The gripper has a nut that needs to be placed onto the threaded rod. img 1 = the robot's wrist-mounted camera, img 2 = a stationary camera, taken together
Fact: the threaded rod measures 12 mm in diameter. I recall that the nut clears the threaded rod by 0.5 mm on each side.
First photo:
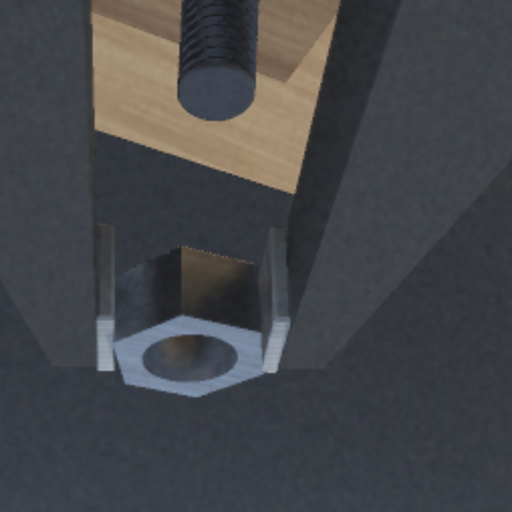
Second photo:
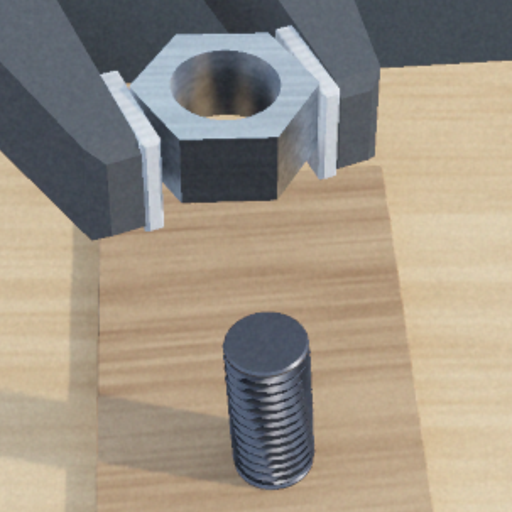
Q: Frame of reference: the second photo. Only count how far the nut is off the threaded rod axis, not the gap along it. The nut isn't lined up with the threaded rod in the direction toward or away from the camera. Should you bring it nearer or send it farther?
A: Nearer

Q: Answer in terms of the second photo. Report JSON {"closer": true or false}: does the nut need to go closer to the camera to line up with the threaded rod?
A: {"closer": true}

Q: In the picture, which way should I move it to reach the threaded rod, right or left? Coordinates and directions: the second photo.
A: right

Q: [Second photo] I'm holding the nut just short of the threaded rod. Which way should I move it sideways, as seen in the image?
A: Right.

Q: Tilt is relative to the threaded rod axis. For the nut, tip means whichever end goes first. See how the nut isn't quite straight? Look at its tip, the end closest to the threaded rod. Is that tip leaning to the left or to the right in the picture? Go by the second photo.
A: Left

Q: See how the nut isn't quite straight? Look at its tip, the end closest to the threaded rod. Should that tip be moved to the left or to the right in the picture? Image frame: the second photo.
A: Right
